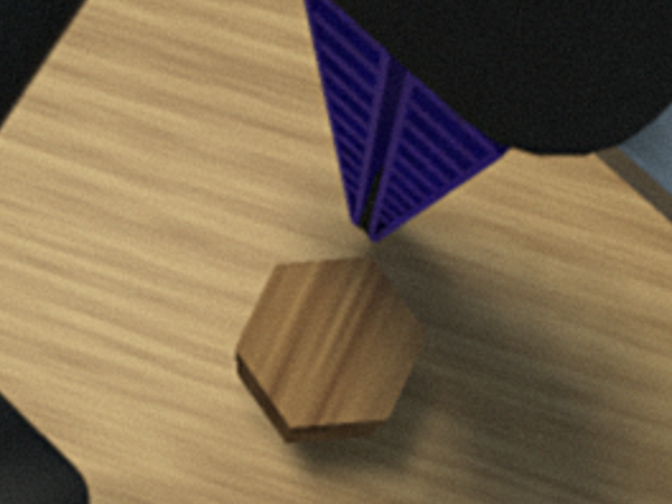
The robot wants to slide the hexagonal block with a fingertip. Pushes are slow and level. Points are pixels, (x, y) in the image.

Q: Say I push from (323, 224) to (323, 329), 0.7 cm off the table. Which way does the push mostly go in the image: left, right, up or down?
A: down

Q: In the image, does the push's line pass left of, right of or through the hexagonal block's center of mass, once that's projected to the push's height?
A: Through it

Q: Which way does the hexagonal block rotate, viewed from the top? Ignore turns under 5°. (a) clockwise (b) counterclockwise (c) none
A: c
